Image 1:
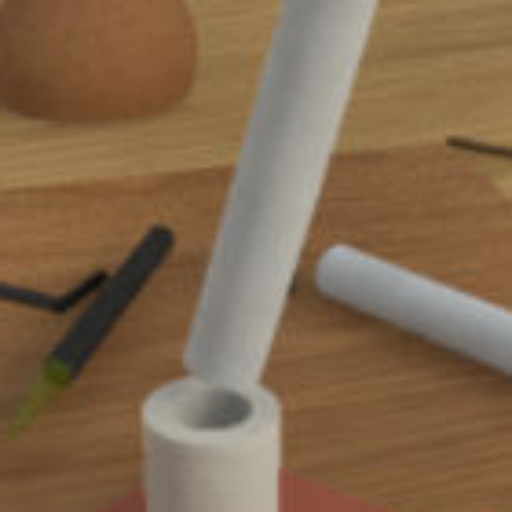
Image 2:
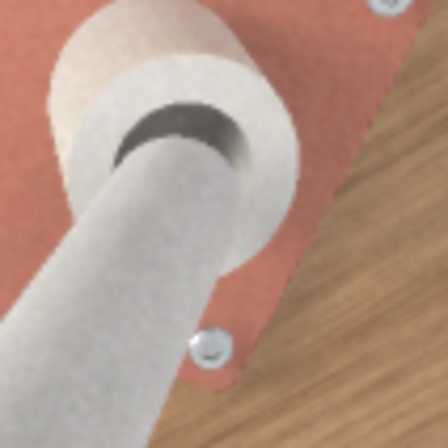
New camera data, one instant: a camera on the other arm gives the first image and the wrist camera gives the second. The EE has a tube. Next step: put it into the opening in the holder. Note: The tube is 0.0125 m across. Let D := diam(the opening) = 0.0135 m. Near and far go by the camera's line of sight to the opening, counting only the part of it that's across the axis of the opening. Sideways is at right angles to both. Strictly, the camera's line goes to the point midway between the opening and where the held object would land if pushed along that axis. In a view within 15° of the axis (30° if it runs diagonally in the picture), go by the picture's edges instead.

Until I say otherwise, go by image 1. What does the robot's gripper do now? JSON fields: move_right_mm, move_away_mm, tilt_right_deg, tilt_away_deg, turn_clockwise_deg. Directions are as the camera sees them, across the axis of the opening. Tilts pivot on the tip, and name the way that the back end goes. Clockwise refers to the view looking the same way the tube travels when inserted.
{"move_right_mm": -1.8, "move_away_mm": -0.1, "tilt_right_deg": -14, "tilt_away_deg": 7, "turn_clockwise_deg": 0}
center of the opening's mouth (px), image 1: (210, 408)
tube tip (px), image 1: (221, 365)
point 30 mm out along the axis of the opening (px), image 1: (208, 237)
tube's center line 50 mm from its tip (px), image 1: (306, 82)
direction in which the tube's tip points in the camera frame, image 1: [-0.22, 0.87, 0.44]
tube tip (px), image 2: (173, 206)
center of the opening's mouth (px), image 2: (182, 174)
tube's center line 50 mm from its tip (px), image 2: (57, 407)
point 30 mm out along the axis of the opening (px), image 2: (230, 283)
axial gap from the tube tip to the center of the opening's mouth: 7.8 mm
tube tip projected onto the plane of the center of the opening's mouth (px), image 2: (163, 181)
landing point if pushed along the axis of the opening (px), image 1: (222, 408)
